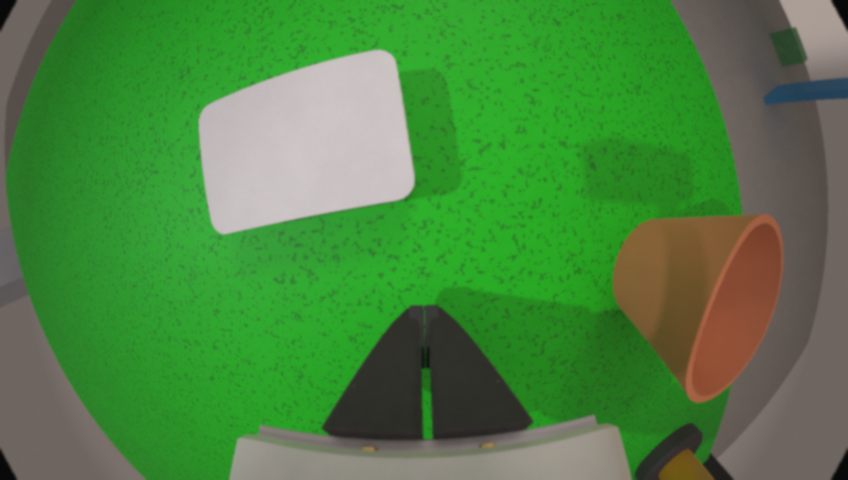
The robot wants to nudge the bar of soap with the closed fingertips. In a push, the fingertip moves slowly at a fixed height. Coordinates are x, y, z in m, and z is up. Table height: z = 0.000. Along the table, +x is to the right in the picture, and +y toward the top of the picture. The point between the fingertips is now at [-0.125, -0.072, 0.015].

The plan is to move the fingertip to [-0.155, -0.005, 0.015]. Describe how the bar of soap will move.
It slides, and turns counterclockwise by about 15° (seen from above).

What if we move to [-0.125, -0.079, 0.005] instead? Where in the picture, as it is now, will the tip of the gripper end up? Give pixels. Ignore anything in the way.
[423, 322]
